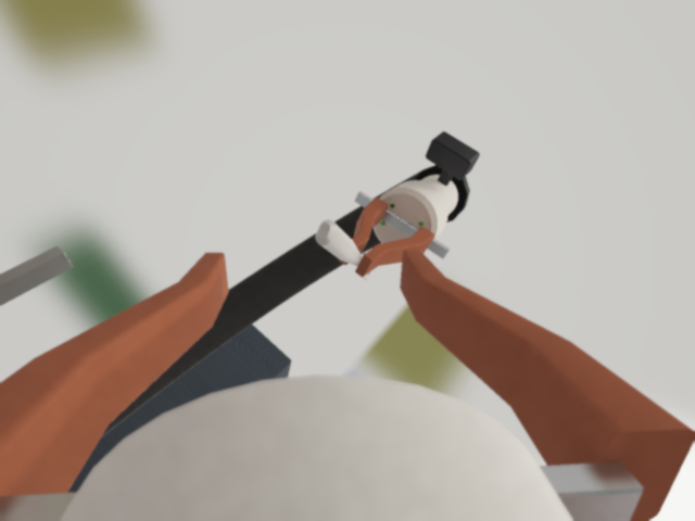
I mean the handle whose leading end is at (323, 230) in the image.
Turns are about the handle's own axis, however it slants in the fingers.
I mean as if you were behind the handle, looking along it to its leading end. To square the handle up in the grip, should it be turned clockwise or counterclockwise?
counterclockwise
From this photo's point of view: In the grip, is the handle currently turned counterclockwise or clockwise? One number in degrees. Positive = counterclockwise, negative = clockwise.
+13
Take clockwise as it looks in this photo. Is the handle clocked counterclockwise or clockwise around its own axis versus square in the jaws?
counterclockwise
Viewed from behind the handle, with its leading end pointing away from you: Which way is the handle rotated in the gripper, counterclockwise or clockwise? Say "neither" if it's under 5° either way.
clockwise
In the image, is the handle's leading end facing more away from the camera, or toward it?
toward
